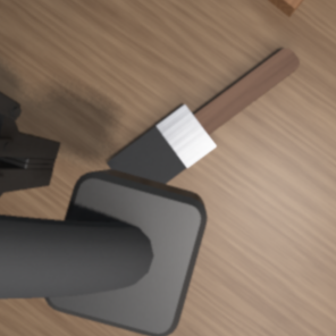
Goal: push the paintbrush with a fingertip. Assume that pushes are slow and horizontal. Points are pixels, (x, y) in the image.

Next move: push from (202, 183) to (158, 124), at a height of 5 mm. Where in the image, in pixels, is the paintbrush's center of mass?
(196, 128)

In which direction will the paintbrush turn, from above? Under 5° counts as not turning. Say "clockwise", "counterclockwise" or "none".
clockwise
